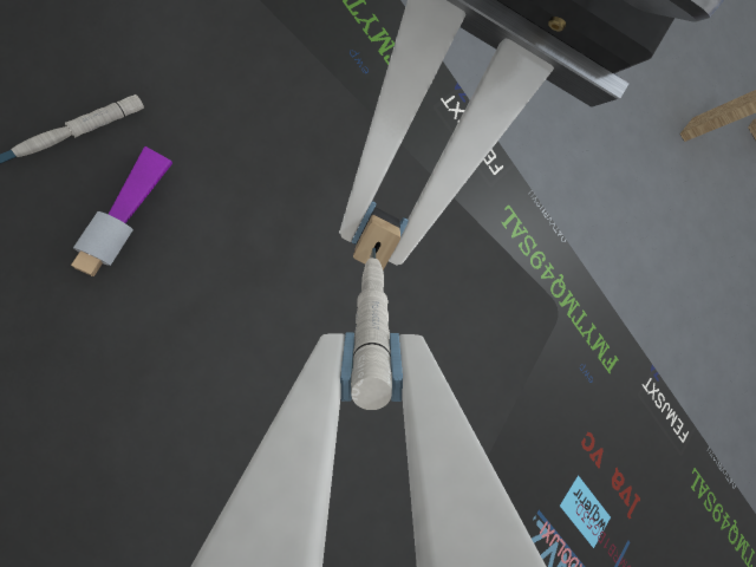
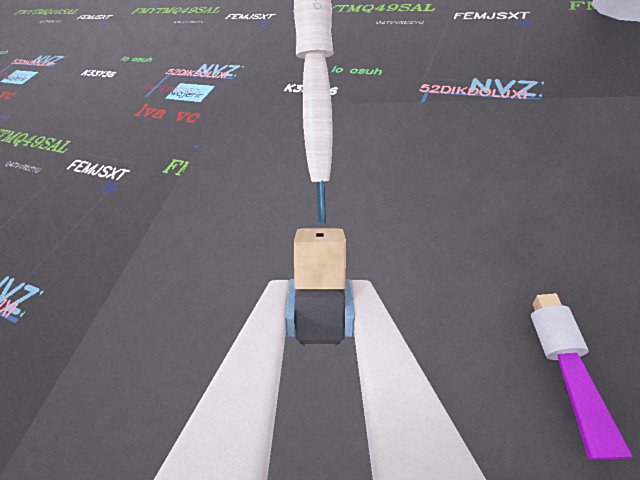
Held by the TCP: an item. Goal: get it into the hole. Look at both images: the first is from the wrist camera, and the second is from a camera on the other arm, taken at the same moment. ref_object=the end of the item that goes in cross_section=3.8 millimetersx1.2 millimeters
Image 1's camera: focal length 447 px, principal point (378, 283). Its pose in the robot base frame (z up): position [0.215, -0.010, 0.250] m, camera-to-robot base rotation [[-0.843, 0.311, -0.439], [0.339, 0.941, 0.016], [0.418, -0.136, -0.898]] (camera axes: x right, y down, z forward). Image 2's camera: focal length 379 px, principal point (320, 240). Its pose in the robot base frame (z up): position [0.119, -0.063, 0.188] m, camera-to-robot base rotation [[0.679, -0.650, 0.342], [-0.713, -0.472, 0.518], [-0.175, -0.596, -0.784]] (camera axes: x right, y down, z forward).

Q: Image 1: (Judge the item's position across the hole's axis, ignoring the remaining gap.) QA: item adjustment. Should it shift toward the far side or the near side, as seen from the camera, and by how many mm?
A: Near side, 1.1 mm
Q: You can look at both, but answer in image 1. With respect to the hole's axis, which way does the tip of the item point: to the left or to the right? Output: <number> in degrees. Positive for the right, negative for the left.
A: -2
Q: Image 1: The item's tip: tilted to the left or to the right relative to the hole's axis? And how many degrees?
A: 2° left
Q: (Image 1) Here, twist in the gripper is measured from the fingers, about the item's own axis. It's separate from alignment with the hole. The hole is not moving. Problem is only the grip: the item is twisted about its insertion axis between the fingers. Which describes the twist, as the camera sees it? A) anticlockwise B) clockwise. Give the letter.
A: B
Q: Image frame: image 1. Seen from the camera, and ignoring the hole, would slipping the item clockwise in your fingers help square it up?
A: No
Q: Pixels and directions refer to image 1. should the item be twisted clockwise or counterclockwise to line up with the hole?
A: clockwise
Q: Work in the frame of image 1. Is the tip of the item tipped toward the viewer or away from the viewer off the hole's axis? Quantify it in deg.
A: 1° toward
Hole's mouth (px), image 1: (376, 247)
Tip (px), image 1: (373, 253)
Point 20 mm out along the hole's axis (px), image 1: (374, 270)
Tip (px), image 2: (322, 222)
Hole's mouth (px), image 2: (319, 234)
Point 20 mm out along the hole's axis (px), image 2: (319, 141)
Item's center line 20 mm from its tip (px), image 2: (318, 129)
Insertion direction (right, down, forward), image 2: [0.00, 0.97, 0.23]
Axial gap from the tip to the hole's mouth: 2.6 mm
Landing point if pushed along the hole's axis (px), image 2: (322, 233)
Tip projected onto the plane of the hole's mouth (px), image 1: (373, 250)
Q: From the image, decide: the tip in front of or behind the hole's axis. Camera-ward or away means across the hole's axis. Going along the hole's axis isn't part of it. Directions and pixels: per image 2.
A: Behind
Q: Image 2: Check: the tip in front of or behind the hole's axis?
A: Behind
